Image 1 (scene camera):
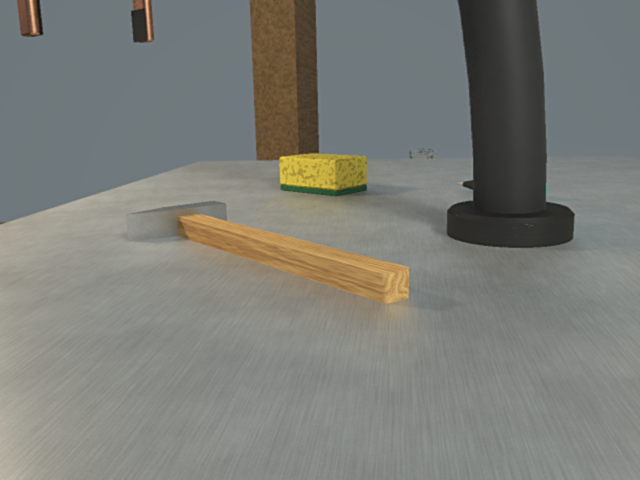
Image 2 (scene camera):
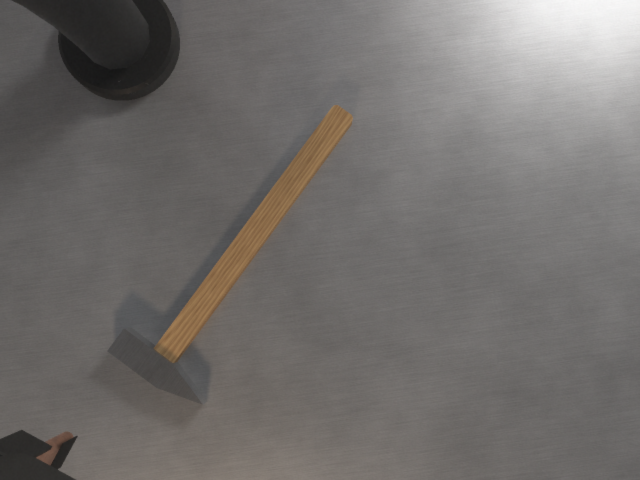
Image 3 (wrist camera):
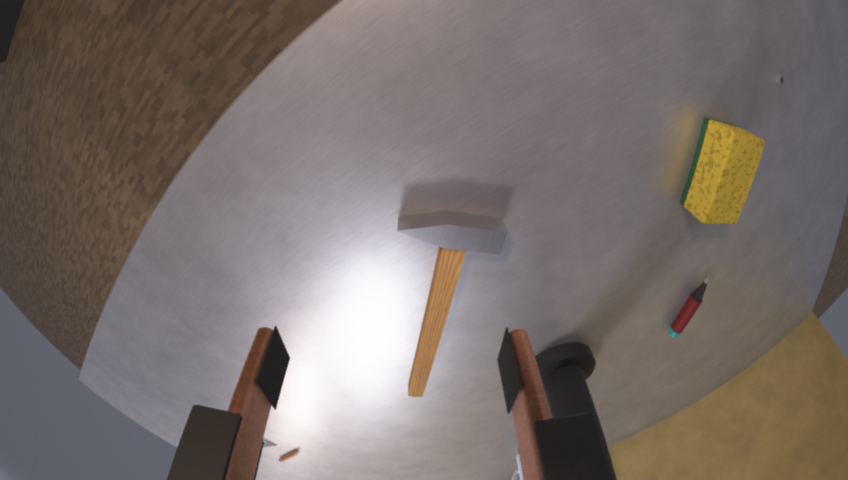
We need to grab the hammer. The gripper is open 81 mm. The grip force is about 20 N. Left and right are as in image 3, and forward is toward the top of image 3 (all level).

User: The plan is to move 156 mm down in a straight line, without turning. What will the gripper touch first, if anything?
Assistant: The table
